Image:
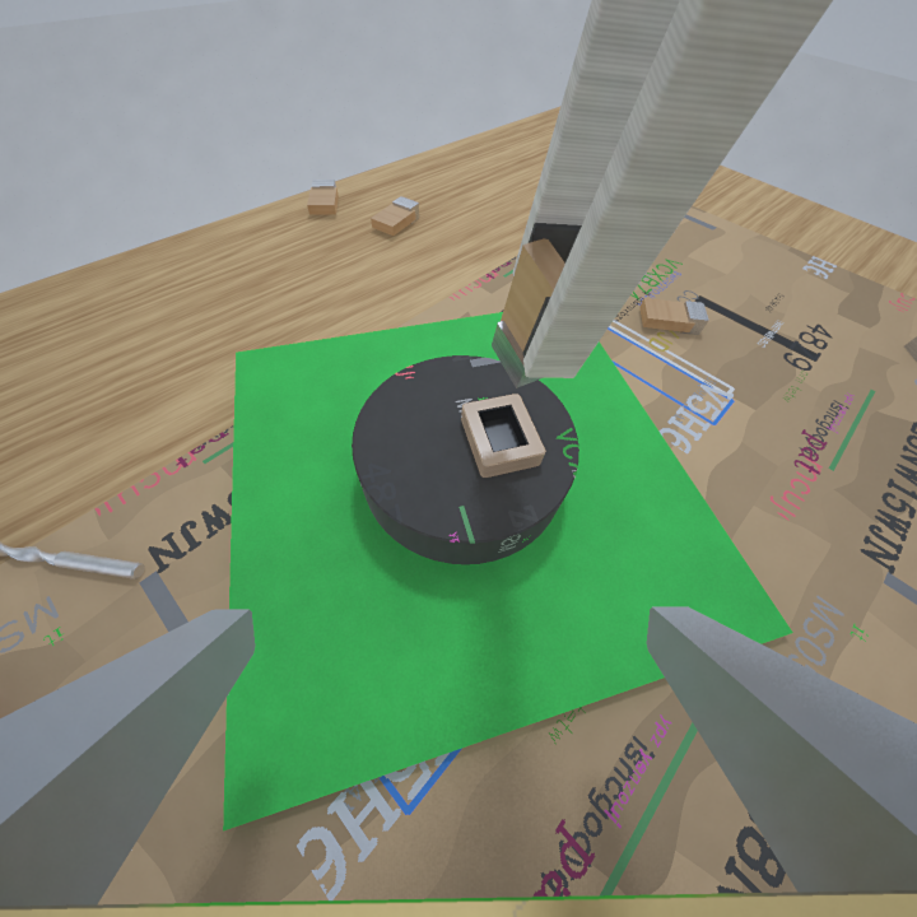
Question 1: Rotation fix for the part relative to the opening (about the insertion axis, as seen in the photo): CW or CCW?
CW

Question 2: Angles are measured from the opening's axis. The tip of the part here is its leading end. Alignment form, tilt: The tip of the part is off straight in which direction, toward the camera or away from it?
The tip is off straight by 10° away from the camera.

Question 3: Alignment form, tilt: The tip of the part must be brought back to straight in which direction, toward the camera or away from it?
The tip must be brought back 10° toward the camera.

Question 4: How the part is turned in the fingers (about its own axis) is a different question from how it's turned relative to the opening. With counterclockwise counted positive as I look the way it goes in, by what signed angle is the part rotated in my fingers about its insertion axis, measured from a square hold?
23°

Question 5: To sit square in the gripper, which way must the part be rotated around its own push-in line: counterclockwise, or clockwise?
It must be rotated clockwise, by 23 degrees.

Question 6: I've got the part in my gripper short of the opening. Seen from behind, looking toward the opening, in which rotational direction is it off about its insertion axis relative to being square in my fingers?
Counter-clockwise

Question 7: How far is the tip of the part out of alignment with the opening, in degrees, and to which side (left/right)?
6 degrees, left
